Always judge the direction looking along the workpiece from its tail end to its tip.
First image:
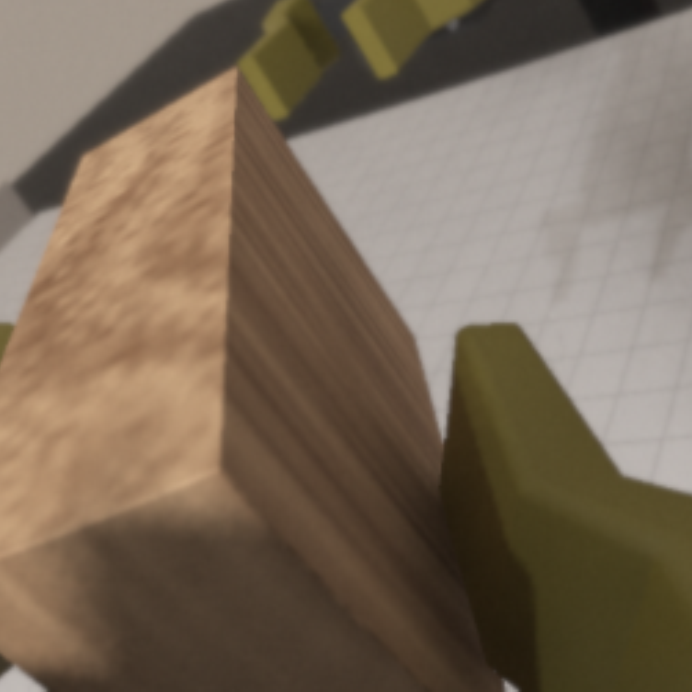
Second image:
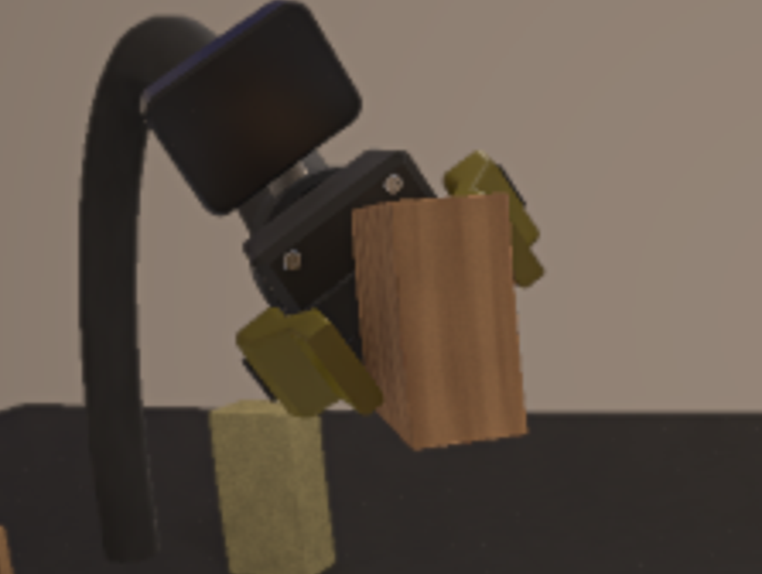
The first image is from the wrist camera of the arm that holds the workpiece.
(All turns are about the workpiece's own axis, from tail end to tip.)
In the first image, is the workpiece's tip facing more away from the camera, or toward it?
away
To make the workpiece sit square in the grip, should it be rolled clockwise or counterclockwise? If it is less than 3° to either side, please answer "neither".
clockwise
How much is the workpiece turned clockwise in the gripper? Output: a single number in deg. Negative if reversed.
-32
